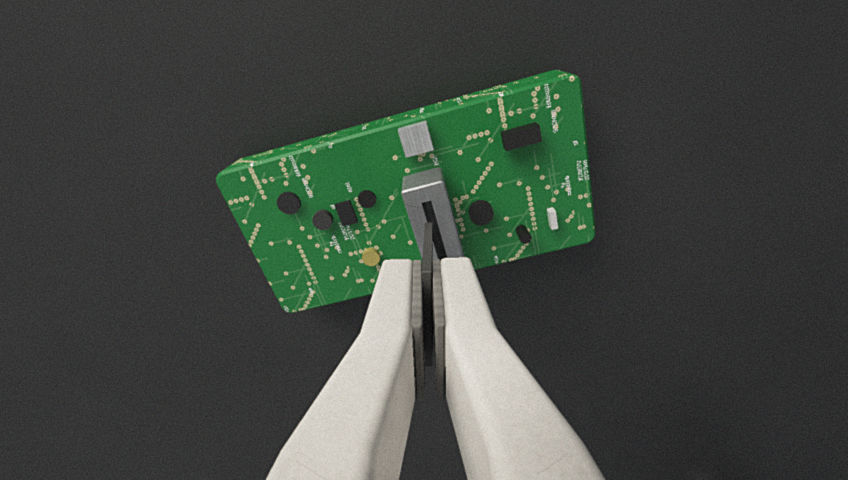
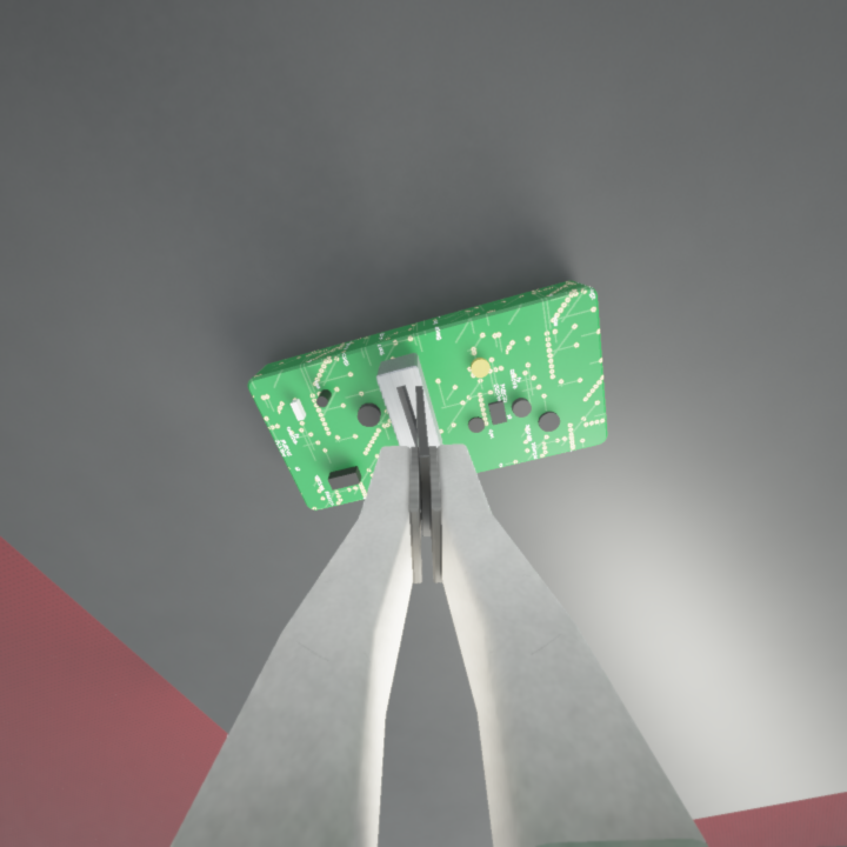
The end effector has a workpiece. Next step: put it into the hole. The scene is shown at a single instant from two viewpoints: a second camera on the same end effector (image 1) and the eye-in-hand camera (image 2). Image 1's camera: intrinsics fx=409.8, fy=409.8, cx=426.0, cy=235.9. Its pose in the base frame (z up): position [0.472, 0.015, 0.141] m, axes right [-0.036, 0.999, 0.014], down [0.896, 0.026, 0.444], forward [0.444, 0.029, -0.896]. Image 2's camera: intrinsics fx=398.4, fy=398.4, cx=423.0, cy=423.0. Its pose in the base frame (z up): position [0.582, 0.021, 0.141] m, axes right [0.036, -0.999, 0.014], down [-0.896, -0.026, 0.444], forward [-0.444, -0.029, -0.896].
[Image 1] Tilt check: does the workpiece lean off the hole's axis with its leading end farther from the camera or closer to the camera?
farther
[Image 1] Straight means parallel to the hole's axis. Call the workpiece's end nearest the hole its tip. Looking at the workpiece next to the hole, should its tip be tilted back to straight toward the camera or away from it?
Its tip should be tilted back toward the camera.
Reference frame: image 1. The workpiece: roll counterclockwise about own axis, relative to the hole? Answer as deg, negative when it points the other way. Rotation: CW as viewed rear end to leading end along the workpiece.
-13.7
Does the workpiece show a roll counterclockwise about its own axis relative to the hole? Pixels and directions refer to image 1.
no
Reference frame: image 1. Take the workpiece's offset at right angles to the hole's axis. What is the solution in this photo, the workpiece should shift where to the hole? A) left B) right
B
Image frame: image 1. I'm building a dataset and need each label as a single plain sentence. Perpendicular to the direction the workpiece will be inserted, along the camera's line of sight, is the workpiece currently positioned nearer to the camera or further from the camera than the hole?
It is positioned further from the camera.
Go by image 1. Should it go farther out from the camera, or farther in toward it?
Farther in toward the camera, 3.5 mm.
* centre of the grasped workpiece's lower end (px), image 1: [429, 261]
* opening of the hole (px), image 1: [437, 238]
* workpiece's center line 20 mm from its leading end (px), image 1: [428, 294]
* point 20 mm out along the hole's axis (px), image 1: [439, 273]
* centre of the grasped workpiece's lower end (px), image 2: [420, 422]
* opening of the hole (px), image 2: [412, 422]
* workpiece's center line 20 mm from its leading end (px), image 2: [423, 465]
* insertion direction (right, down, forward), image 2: [-0.01, -0.44, 0.90]
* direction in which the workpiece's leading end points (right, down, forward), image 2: [-0.05, -0.53, 0.84]
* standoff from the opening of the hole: 7.7 mm
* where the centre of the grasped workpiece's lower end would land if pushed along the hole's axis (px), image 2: [419, 411]
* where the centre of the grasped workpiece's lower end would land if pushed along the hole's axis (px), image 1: [428, 249]
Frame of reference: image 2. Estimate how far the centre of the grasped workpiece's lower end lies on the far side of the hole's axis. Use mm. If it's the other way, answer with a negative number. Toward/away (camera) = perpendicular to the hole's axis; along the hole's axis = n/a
-3.7
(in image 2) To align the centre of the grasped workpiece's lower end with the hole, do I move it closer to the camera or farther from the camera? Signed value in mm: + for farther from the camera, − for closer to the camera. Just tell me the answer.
3.7
